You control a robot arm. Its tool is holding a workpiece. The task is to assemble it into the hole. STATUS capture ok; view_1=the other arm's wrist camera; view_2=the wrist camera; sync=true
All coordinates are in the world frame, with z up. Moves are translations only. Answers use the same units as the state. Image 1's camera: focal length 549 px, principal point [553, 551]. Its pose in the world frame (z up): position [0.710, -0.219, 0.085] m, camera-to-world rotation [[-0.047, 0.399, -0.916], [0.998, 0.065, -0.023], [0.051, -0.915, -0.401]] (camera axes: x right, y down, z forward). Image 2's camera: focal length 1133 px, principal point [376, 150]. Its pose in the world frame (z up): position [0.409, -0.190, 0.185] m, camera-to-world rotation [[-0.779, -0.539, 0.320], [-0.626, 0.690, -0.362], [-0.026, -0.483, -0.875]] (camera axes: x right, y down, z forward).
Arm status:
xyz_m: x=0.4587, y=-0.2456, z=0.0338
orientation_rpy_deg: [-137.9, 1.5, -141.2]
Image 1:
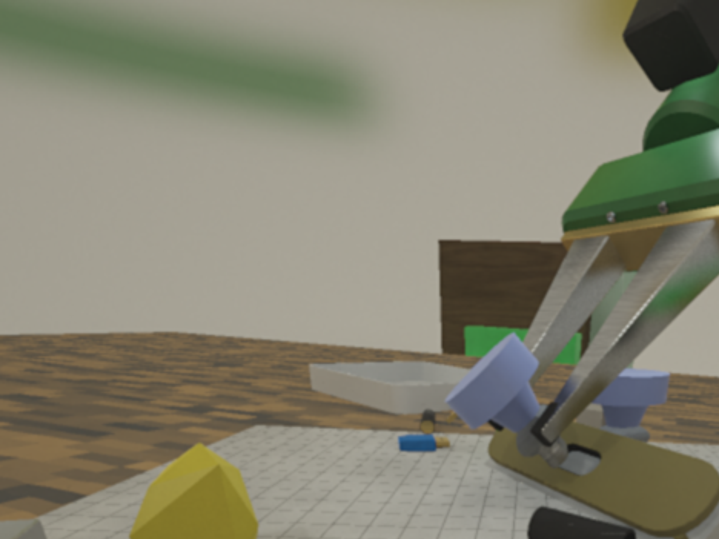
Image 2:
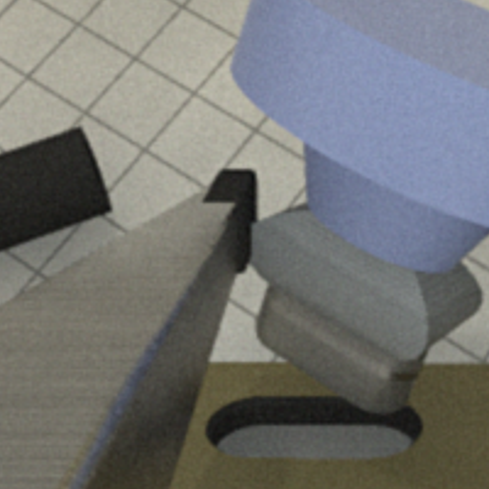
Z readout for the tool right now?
0.0338 m
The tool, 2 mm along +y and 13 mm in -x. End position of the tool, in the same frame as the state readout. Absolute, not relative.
x=0.4457, y=-0.2436, z=0.0338
